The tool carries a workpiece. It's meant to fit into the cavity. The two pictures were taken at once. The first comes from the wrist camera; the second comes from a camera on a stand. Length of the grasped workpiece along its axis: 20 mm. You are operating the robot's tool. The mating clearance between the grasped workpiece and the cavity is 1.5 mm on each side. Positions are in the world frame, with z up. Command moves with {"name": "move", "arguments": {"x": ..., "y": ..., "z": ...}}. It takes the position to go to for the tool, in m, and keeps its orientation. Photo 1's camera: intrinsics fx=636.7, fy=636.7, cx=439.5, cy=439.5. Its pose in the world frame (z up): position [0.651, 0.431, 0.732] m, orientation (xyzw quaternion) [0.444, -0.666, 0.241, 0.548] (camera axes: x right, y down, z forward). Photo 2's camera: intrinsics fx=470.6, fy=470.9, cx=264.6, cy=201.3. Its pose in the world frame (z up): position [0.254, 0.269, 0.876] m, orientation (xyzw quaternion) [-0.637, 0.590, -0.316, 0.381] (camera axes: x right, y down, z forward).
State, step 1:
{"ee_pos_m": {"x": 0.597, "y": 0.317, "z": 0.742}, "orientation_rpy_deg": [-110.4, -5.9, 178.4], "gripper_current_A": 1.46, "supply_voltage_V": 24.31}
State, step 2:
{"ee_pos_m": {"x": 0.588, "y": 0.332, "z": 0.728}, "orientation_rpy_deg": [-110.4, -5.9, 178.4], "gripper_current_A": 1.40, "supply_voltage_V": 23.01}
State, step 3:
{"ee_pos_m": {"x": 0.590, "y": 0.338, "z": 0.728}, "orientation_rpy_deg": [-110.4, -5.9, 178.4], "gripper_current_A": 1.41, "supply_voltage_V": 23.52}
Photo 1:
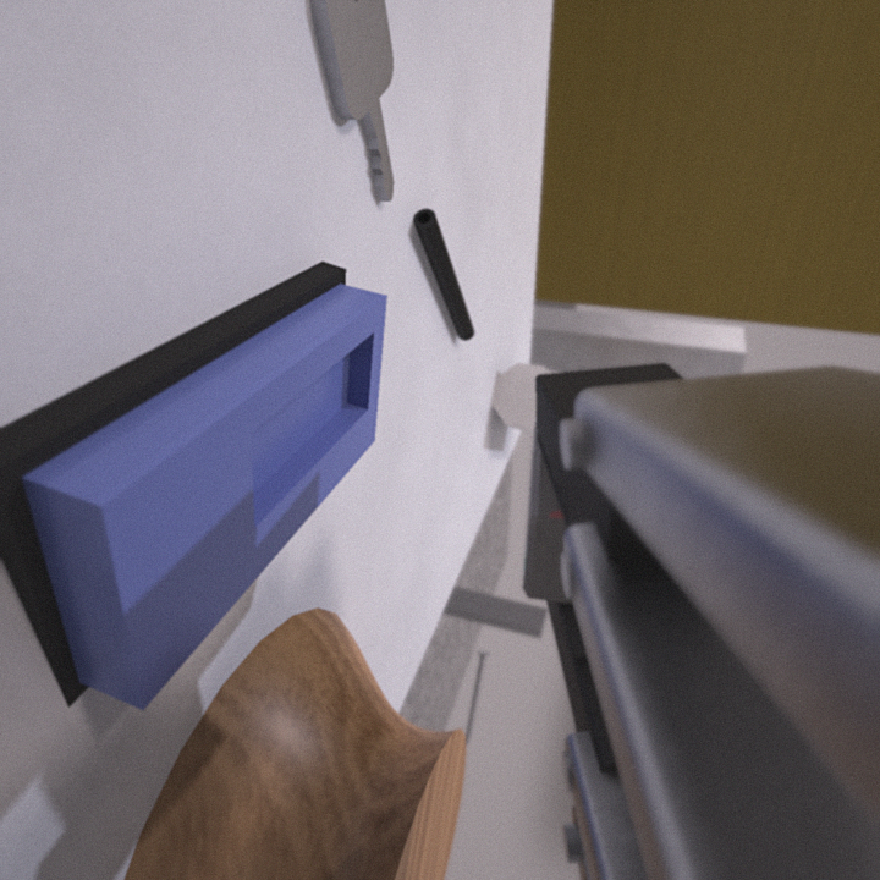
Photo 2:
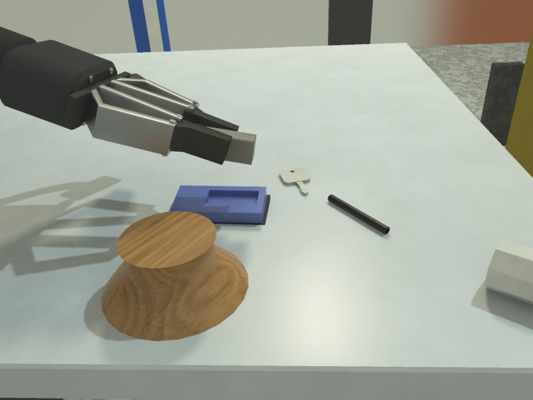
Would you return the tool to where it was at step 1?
{"name": "move", "arguments": {"x": 0.597, "y": 0.317, "z": 0.742}}
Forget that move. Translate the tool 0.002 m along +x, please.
{"name": "move", "arguments": {"x": 0.592, "y": 0.338, "z": 0.728}}
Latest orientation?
[-110.4, -5.9, 178.4]
